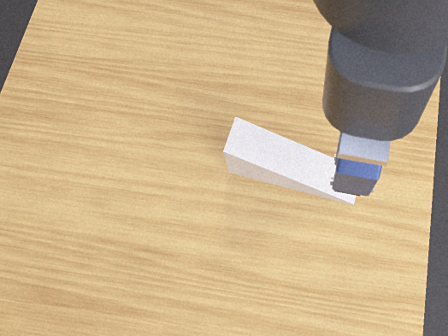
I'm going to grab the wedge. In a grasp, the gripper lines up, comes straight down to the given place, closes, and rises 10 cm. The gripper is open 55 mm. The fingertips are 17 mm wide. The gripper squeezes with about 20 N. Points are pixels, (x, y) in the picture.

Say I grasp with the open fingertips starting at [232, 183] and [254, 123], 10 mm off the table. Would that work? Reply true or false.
true
